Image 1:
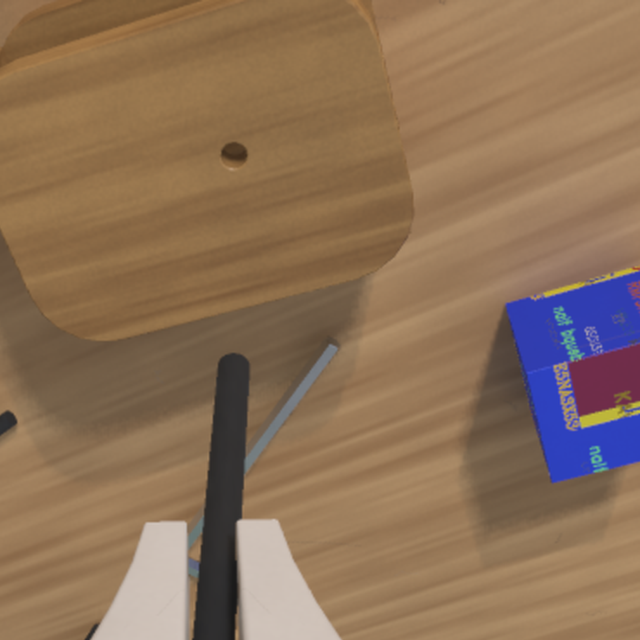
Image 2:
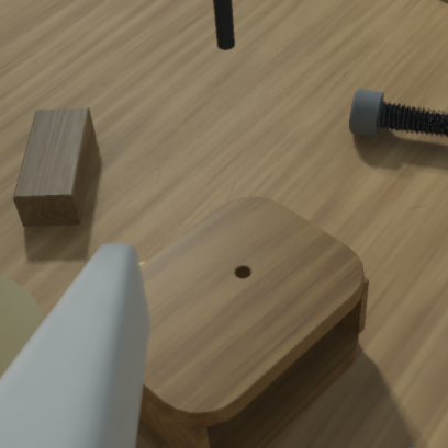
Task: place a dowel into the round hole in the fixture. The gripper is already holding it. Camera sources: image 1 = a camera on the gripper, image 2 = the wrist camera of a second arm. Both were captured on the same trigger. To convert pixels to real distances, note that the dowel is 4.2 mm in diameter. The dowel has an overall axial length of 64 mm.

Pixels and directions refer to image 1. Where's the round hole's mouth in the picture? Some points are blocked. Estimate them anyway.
[233, 156]
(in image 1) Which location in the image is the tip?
[233, 366]
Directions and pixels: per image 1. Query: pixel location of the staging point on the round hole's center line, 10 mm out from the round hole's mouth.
[232, 179]
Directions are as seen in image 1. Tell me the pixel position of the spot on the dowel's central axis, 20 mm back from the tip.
[226, 462]
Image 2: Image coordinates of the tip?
[226, 44]
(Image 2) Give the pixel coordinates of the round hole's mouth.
[243, 272]
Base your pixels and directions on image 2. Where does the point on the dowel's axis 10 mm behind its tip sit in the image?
[223, 7]
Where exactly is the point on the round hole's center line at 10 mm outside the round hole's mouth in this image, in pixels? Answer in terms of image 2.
[241, 249]
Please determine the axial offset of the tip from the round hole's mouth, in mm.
77
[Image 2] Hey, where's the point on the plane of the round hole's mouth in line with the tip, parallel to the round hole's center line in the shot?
[243, 261]
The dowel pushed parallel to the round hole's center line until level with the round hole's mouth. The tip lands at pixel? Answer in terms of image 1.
[245, 136]
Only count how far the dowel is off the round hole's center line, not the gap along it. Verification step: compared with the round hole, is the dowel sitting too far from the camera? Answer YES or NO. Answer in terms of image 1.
NO
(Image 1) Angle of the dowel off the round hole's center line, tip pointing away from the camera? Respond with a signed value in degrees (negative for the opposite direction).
-2
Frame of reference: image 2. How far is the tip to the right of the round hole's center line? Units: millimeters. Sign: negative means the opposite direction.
0
